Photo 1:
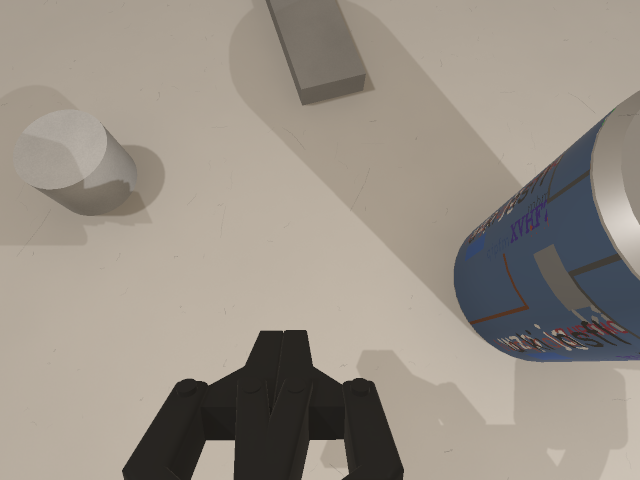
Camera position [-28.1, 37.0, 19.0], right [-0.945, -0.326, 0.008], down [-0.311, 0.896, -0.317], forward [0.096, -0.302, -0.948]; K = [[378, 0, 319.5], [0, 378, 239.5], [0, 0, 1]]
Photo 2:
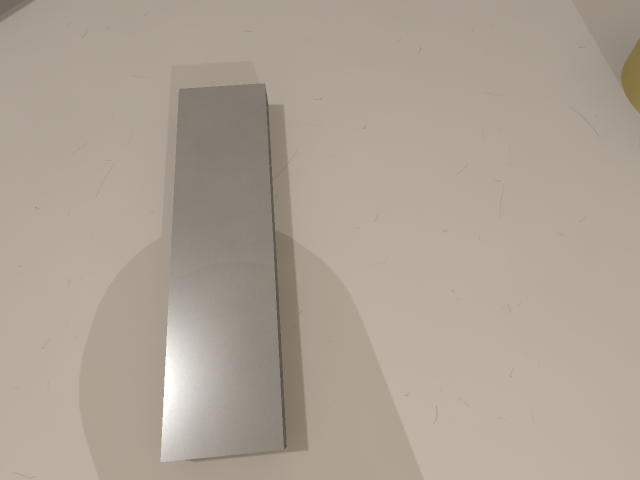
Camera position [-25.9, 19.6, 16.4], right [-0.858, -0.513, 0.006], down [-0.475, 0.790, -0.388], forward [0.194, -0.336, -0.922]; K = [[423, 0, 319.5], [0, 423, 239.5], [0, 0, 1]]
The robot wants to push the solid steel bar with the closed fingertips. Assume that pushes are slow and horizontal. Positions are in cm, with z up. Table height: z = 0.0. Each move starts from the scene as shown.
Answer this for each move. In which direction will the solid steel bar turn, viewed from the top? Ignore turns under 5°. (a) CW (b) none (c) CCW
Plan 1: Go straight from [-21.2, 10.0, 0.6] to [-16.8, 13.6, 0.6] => c
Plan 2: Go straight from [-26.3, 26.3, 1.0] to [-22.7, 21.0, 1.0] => b
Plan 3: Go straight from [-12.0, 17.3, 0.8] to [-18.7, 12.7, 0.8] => a
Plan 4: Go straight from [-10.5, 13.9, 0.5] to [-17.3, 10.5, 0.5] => a
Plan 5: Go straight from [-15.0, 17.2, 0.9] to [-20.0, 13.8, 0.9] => a
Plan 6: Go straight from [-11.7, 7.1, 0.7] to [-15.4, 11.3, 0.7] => b
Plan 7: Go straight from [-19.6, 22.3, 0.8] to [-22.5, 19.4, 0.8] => c
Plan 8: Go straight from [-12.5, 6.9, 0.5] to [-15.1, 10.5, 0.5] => b
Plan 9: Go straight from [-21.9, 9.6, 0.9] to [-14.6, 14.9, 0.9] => c
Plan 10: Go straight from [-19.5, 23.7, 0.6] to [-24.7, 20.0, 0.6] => c
